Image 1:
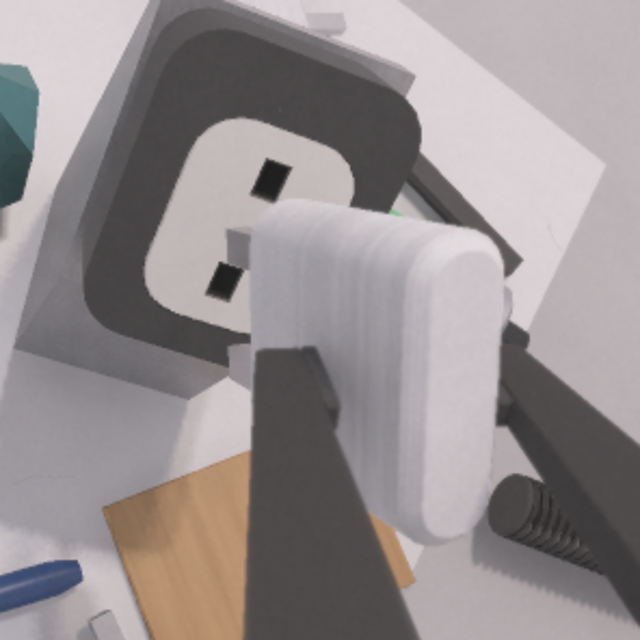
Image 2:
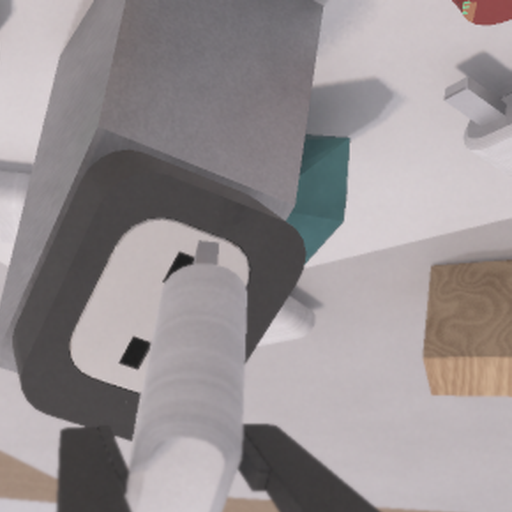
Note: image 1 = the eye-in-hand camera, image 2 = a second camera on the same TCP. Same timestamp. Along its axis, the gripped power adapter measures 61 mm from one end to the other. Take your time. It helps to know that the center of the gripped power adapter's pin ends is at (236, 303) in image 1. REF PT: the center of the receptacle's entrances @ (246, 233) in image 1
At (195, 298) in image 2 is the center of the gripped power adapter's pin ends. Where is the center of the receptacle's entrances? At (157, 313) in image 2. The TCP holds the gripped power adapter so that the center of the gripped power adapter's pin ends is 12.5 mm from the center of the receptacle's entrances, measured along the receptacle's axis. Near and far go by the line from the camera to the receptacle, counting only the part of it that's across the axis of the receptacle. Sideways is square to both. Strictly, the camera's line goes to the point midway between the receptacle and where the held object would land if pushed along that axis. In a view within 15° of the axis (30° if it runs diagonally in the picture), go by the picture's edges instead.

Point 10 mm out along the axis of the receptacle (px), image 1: (255, 254)
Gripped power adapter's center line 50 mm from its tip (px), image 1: (405, 375)
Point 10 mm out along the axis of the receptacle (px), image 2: (169, 331)
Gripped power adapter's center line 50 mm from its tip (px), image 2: (175, 468)
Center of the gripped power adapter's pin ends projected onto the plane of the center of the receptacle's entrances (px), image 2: (178, 277)
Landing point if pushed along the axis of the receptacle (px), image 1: (226, 274)

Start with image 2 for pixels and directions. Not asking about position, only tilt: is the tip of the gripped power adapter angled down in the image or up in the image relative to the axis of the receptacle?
Up

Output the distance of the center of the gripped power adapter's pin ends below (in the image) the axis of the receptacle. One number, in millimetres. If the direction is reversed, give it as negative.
-9

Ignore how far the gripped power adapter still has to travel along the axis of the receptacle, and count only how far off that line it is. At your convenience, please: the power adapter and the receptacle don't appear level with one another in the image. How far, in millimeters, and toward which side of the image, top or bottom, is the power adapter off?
Toward the top, 9 mm

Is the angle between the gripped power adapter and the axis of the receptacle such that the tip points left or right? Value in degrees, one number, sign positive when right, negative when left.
17.8

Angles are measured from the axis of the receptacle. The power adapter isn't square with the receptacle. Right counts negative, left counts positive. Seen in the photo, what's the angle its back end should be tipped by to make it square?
-17.8°

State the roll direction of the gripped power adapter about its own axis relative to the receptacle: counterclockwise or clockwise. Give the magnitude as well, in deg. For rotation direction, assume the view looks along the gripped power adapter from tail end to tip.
Counterclockwise, 20.4°

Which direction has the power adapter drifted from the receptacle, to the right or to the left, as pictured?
It has drifted to the right.

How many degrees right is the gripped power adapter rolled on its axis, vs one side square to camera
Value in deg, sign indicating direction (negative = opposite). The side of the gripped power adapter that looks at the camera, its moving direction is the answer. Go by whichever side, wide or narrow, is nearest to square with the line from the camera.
5.7

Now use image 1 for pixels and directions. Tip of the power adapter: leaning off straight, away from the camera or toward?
Away

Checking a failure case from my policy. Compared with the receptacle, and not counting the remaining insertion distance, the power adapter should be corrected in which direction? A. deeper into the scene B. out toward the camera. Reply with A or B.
B

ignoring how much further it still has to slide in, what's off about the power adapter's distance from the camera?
it's too far
